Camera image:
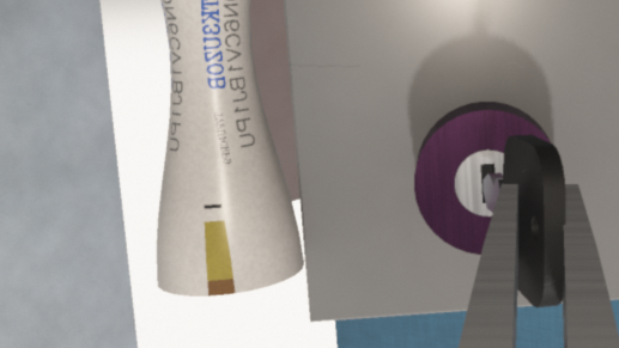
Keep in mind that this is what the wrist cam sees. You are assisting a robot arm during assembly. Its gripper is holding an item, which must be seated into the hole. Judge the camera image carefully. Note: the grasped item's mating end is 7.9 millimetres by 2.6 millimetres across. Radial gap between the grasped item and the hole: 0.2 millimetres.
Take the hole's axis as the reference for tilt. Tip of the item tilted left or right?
Left

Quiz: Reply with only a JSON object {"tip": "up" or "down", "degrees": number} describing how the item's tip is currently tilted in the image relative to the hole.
{"tip": "down", "degrees": 3}

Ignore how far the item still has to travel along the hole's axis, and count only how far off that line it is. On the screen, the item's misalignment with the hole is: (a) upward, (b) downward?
(a) upward

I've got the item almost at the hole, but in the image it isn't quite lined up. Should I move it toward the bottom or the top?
bottom

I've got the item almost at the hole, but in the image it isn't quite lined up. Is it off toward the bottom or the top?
top
